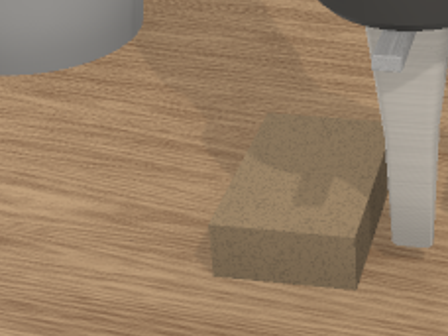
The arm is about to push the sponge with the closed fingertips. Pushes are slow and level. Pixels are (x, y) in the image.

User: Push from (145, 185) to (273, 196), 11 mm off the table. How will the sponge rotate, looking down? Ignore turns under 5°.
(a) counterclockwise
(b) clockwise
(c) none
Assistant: c
